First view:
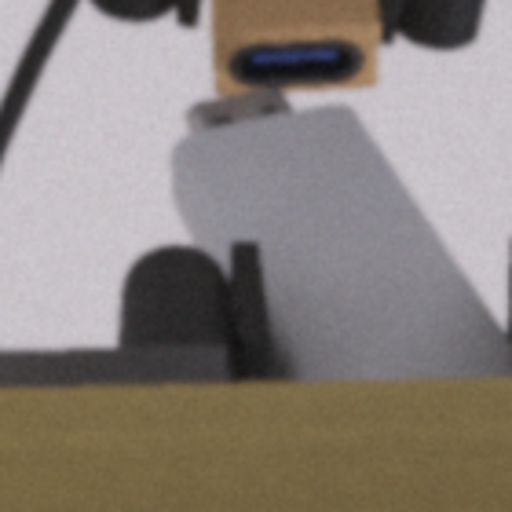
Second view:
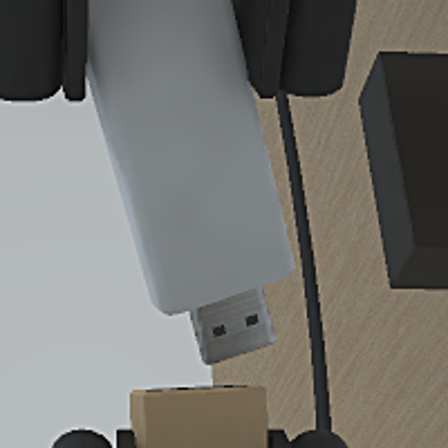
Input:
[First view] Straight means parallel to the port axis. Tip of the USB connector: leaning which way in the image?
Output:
Left
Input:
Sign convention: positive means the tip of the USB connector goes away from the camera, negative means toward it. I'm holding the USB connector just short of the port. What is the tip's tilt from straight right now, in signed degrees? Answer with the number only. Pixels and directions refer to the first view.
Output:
13
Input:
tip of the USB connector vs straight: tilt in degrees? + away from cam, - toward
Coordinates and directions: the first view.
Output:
+13°
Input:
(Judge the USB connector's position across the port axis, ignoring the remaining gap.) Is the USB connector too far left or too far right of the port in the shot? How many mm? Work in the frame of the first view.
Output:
Left, 5 mm
